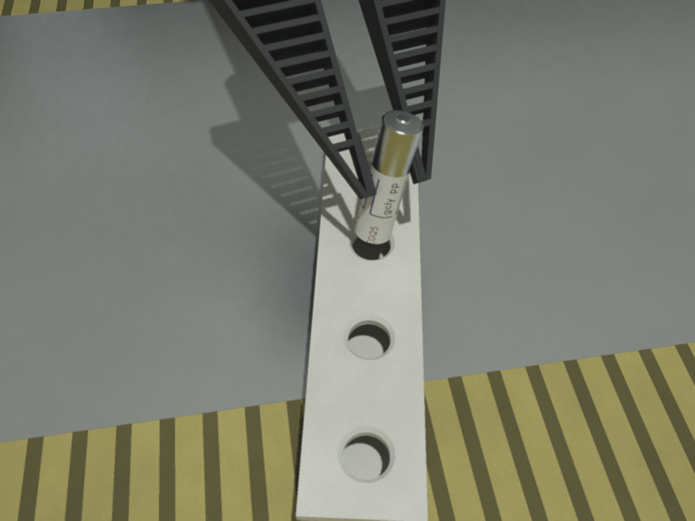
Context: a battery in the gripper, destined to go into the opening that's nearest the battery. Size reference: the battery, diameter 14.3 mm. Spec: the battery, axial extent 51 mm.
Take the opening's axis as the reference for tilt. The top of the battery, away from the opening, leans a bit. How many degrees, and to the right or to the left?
9° to the right
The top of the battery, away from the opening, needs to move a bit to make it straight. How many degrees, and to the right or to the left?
9° to the left
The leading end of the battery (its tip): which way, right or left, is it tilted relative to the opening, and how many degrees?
Left, 9°
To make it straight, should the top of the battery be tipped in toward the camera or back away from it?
It should be tipped 11 degrees in toward the camera.
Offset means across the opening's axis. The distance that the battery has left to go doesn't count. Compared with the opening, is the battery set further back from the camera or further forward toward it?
Further forward
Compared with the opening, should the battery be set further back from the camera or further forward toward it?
Further back
